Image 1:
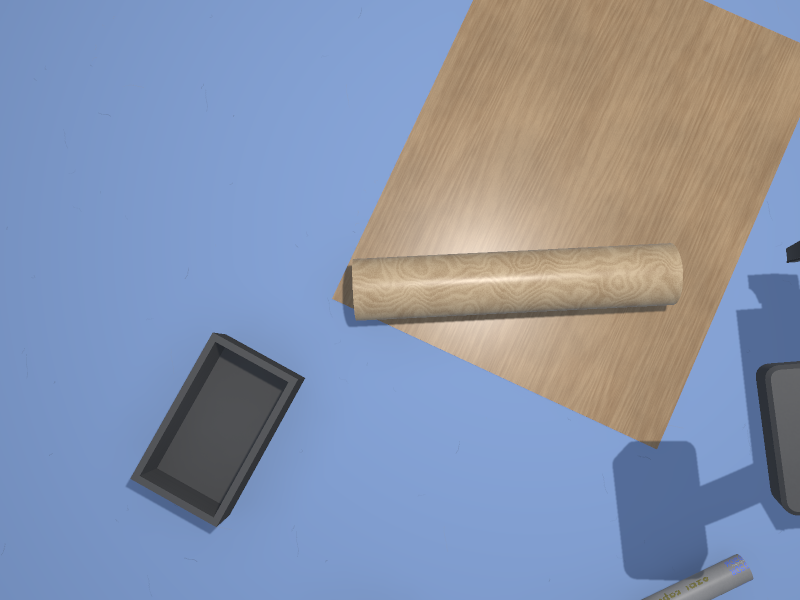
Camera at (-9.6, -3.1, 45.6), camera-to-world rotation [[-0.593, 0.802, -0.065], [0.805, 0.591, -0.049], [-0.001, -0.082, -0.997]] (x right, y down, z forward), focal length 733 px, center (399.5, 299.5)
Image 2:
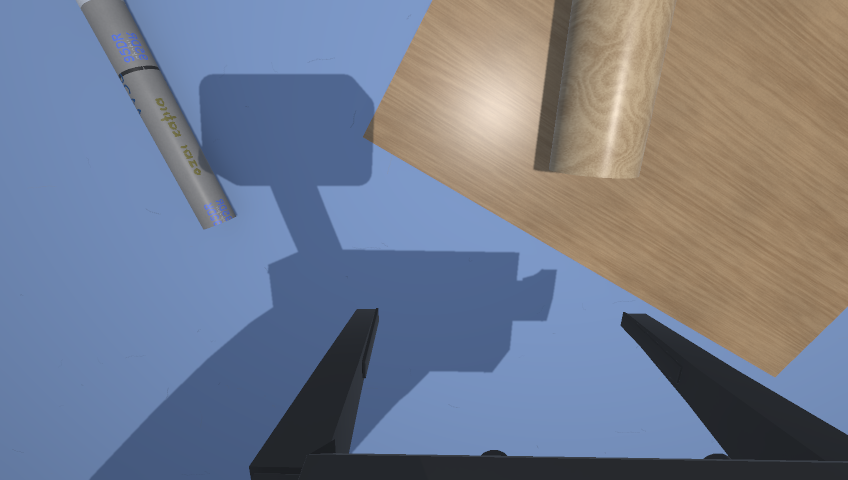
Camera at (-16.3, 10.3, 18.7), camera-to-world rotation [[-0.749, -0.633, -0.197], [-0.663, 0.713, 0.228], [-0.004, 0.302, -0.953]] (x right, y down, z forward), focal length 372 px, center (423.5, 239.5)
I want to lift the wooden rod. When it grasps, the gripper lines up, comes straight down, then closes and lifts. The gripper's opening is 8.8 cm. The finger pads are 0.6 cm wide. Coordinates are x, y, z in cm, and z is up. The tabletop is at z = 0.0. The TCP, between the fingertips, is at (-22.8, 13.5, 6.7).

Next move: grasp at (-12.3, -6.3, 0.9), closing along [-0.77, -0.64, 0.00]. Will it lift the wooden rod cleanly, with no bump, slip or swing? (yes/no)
yes
